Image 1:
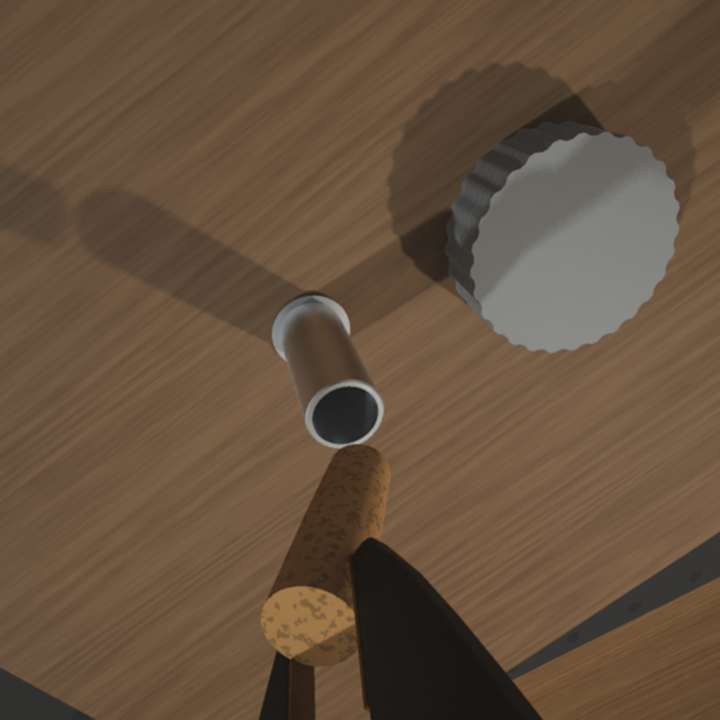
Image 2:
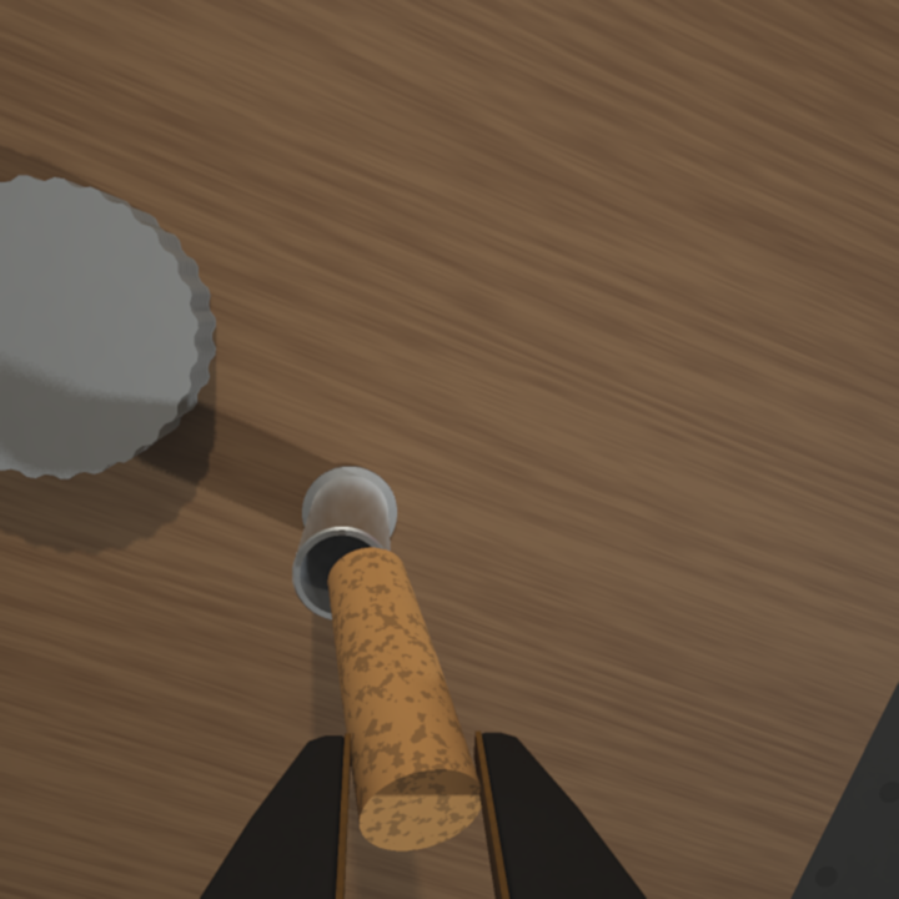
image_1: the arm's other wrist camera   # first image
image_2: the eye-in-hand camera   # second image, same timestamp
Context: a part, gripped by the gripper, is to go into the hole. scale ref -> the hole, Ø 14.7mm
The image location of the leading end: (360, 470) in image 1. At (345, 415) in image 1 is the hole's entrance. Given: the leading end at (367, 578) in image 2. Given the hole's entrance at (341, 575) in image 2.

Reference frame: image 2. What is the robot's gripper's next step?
Swing the part's tail end 11° left and 21° toward the camera, pivoting on its leading end. Shift the part 4 mm left and 4 mm away from the camera. Then push it straight in.
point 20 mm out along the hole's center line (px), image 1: (368, 471)
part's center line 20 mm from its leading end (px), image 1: (340, 531)
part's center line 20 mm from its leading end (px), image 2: (388, 670)
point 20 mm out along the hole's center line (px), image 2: (336, 618)
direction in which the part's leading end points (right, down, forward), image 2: [-0.24, -0.52, 0.82]
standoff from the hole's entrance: 12 mm
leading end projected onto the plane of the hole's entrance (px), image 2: (367, 555)
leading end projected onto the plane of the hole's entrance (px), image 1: (347, 437)
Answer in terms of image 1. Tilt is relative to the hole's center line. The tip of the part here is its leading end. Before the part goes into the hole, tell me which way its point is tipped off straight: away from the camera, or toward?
Away
